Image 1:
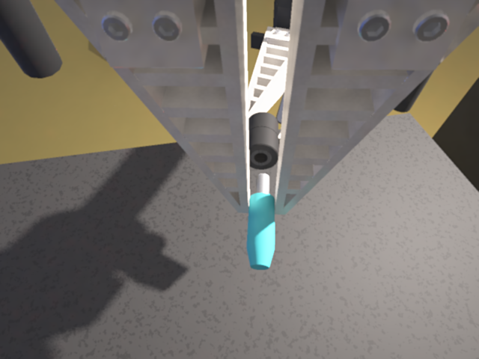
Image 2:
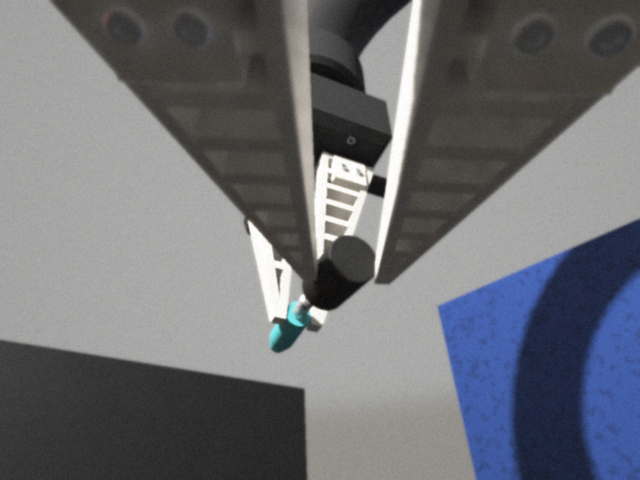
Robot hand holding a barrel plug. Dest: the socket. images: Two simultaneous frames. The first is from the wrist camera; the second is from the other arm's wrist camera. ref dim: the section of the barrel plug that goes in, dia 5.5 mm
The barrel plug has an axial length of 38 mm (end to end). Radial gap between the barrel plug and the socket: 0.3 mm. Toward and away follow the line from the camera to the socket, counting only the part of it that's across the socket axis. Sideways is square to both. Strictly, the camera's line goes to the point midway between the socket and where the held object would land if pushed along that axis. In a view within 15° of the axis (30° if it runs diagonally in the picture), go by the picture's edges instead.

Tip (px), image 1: [262, 176]
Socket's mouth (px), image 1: [260, 157]
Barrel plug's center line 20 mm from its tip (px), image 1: [261, 219]
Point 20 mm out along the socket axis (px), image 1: [259, 192]
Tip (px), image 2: [308, 298]
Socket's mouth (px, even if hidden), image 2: [323, 288]
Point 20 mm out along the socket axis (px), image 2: [304, 309]
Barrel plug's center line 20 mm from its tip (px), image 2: [291, 325]
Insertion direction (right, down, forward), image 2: [0.36, -0.47, -0.81]
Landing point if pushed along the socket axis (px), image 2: [320, 286]
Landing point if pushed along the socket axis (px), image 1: [263, 156]

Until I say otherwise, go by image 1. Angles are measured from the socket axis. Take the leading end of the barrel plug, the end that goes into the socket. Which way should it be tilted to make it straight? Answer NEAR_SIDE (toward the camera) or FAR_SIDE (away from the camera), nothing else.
FAR_SIDE

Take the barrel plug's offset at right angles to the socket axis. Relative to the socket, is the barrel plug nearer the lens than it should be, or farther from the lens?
Nearer

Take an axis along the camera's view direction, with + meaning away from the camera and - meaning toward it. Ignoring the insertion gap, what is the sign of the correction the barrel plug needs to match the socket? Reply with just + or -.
+

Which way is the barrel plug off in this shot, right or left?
It's off to the right.

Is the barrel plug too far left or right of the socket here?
right
